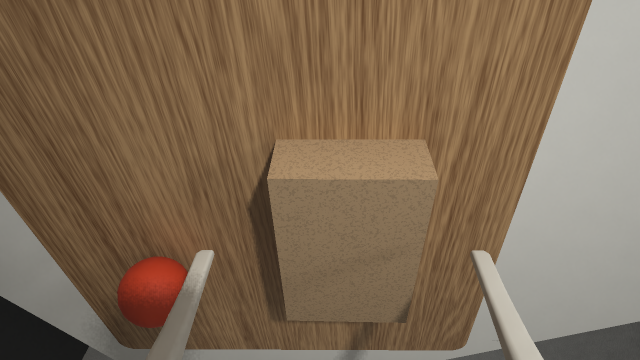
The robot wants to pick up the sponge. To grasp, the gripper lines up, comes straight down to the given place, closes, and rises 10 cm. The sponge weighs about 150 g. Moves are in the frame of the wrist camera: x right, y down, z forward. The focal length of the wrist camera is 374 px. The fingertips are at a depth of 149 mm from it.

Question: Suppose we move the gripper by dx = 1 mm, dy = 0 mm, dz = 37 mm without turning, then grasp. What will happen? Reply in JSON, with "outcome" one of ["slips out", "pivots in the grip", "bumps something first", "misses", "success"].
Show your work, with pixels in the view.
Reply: Open fingertips: (235, 239) and (441, 239)
Their height above the table: 13 mm
Way in: clear.
The fingers overlap it by 15 mm from their tips.
Width at the pads: 64 mm
Once gripped, the pads press on it head-on.
Weight: about 150 g
Center of mass: (347, 240), 2 mm horizontally from the middle of where it's gripped
The pads can hold that.
Answer: {"outcome": "success"}

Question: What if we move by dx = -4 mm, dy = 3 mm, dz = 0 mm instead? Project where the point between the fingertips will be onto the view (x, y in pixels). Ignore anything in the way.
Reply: (329, 259)

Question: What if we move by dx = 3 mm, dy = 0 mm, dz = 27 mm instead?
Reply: (344, 241)

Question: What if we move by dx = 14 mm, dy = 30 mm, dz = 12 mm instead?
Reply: (372, 318)

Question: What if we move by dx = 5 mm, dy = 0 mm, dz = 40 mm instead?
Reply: (344, 237)
